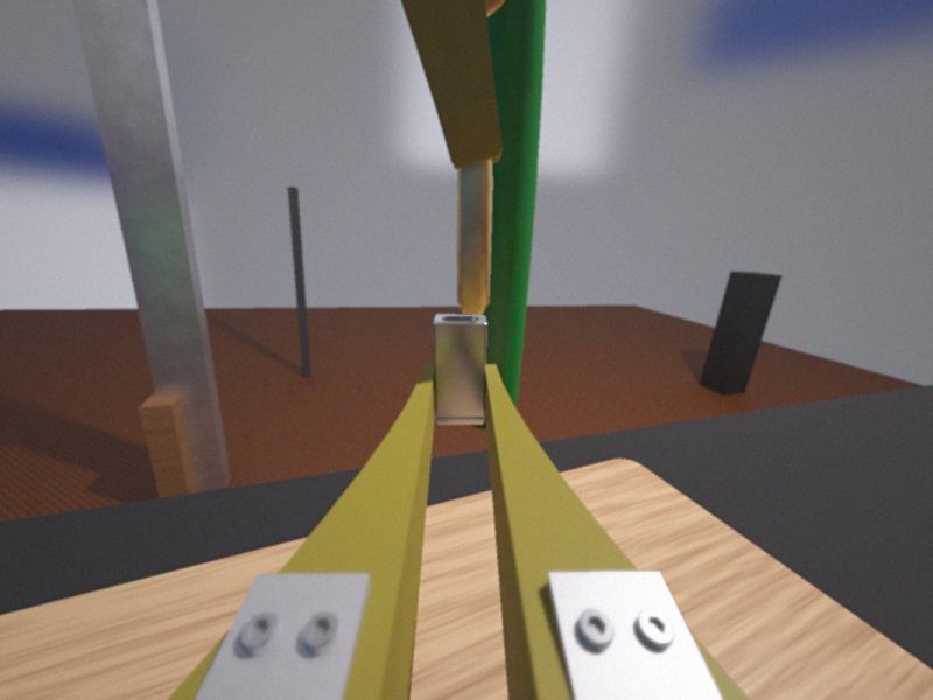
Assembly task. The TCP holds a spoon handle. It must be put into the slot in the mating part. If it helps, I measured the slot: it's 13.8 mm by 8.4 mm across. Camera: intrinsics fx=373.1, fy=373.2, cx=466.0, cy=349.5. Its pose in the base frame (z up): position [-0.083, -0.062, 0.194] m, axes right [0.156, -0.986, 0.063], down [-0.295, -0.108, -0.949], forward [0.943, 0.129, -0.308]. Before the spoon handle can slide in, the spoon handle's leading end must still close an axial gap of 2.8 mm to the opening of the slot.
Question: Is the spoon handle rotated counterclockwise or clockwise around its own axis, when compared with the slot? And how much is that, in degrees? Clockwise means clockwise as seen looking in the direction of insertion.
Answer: clockwise, 13 degrees
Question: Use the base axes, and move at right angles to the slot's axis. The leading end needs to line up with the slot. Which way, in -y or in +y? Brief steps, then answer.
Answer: Move right ≈ -4.5 mm, along [0.15, -0.99, 0.06]
Move away from the camera ≈ 3.8 mm, along [0.99, 0.16, 0.01]
y: -4.5 × -0.99 + 3.8 × 0.16 = 5.1 mm
Answer: +y
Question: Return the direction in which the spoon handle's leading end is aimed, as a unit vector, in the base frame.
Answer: [0.04, -0.05, -1.00]
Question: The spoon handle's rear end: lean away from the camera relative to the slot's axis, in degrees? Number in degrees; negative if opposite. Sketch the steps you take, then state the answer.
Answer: If it were straight, the spoon handle would be seen about 77° from end-on
It's seen about 76° from end-on
Its rear end leans 77 - 76 = 1° toward the camera, so its leading end points away from the camera
Answer: -1
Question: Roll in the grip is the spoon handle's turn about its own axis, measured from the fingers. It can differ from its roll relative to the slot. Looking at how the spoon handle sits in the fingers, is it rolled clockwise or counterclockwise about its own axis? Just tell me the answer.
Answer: clockwise
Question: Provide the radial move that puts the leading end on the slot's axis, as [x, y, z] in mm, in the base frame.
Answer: [3.0, 5.0, -0.2]
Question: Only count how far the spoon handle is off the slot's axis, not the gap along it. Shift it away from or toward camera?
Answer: Away
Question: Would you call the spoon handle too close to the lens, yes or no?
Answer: Yes
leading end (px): [472, 313]
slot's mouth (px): [460, 318]
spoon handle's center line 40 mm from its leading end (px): [474, 189]
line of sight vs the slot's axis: 76 degrees
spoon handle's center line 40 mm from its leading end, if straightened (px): [474, 189]
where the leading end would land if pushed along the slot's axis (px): [472, 321]
